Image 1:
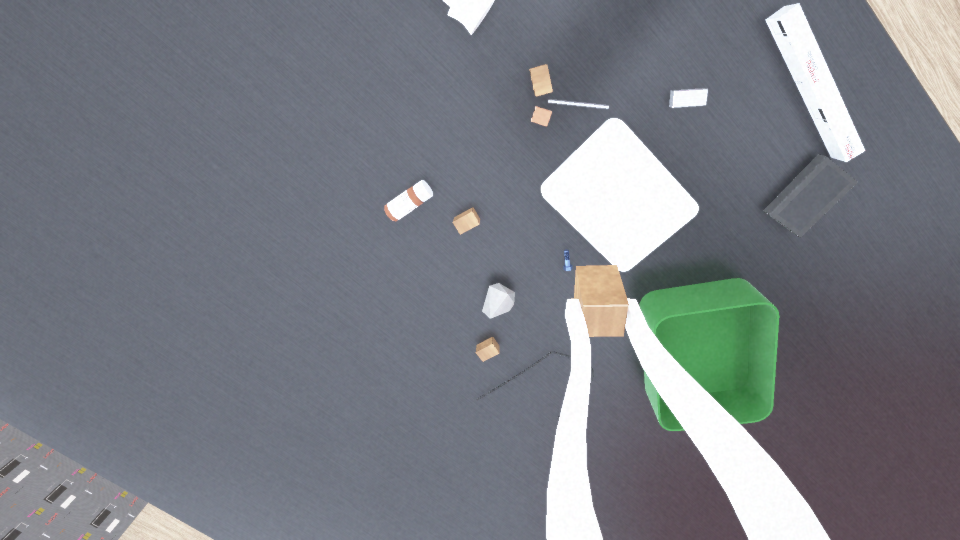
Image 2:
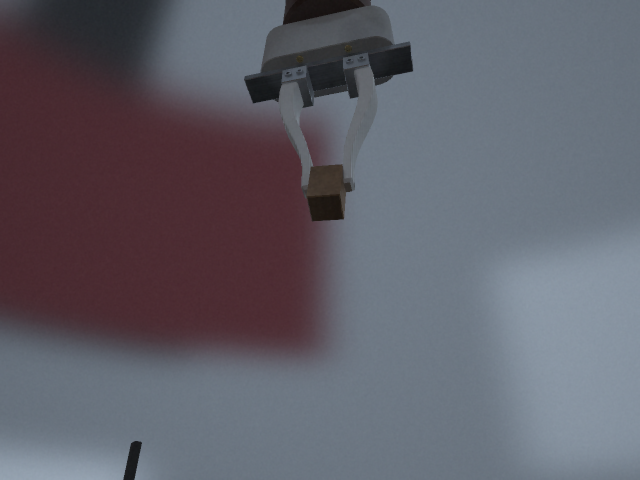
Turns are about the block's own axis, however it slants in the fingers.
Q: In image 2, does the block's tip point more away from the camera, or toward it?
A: toward

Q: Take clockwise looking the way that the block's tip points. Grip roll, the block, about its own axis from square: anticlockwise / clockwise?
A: anticlockwise

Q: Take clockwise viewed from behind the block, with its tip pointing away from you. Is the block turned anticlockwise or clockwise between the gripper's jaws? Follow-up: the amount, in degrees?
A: anticlockwise, 4°

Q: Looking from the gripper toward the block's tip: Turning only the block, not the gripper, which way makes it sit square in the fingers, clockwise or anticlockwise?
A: clockwise
